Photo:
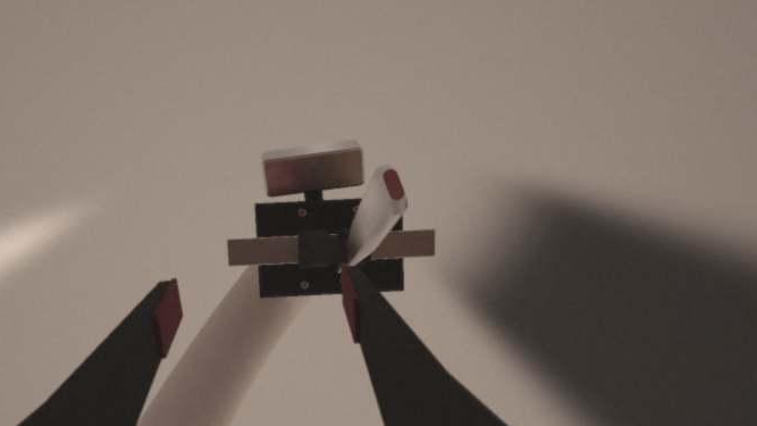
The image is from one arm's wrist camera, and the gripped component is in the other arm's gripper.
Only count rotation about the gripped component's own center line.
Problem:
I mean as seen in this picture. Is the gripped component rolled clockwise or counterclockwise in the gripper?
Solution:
Counterclockwise
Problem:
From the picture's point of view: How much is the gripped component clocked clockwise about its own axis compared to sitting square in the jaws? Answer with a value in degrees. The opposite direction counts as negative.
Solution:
-16
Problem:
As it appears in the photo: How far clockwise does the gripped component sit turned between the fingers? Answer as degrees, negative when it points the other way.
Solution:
-16
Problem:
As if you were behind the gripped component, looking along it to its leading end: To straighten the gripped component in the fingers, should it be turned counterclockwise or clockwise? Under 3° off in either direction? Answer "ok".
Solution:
Counterclockwise
